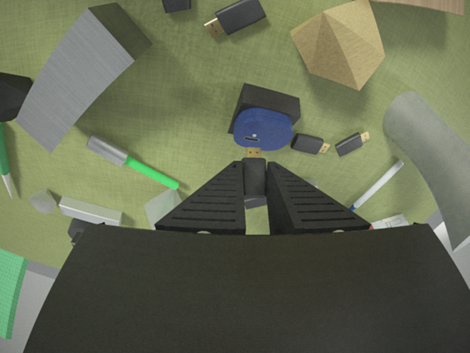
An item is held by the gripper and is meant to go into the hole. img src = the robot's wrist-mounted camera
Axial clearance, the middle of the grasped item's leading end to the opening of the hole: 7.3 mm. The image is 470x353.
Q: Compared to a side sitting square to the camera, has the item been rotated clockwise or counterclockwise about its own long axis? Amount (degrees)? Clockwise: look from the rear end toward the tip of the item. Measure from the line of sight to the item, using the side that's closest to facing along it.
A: Can't tell exactly from this view: somewhere between 23° clockwise and 7° counterclockwise. A closer look or another angle would help.
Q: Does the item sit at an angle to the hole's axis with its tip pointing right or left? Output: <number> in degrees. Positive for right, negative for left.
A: 0
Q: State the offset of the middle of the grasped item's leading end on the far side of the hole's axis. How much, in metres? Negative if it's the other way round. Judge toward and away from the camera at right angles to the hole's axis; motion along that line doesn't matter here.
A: -0.002
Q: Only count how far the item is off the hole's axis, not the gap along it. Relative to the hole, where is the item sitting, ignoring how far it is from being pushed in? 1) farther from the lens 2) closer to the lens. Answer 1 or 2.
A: 2
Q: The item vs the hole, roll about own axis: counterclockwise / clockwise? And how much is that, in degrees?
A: Hard to tell from this view: somewhere between 6° counterclockwise and 36° counterclockwise. A closer look or another angle would help.
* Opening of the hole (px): (251,139)
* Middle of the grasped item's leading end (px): (253,148)
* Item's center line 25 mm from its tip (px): (254,191)
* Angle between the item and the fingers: 33°
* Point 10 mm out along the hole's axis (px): (252,154)
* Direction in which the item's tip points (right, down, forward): [0.03, -0.91, 0.41]
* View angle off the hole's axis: 57°
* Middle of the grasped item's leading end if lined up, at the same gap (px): (251,150)
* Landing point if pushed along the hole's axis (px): (253,137)
